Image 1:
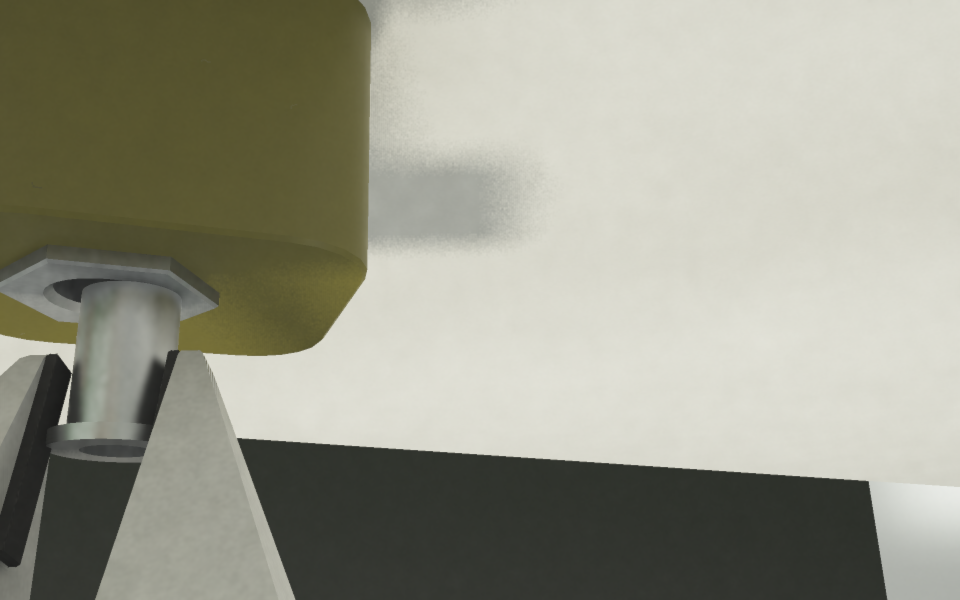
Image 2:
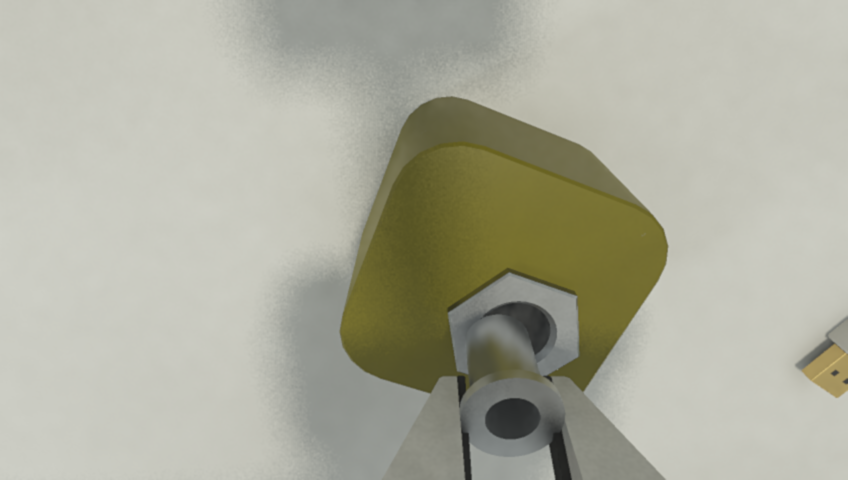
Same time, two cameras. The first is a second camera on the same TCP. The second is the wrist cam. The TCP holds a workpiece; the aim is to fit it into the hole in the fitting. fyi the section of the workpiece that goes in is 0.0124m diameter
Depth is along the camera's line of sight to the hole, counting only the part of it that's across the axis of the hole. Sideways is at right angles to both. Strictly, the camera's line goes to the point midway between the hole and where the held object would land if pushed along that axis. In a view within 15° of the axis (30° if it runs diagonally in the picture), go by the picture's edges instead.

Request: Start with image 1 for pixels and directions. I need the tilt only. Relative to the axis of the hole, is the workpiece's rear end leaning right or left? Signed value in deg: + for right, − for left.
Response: 0.0
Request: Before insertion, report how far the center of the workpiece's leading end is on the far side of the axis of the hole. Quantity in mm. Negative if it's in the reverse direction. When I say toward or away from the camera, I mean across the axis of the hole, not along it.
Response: -2
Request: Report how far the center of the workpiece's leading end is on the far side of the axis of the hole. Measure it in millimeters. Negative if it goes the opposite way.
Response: -2
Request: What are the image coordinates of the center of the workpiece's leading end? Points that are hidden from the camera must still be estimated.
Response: (132, 297)
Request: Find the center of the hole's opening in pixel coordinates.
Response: (109, 299)
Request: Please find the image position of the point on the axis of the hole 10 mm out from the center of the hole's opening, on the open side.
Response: (101, 372)
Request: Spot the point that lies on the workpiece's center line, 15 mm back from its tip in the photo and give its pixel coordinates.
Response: (121, 409)
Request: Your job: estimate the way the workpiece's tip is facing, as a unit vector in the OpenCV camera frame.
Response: [-0.02, -0.94, 0.33]
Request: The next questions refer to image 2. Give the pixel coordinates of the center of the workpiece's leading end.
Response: (496, 341)
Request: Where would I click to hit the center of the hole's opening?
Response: (515, 336)
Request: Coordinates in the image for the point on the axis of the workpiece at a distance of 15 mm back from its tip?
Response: (507, 395)
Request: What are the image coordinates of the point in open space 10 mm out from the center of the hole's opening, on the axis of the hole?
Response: (524, 370)
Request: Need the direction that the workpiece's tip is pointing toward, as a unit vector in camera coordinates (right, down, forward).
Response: [0.00, -0.44, 0.90]
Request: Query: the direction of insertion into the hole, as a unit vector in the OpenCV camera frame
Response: [0.00, -0.44, 0.90]
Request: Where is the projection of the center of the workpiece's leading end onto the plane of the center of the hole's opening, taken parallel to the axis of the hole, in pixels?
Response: (496, 340)
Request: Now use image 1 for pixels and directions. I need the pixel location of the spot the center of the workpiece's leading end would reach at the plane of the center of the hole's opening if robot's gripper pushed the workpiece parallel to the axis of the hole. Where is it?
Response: (132, 295)
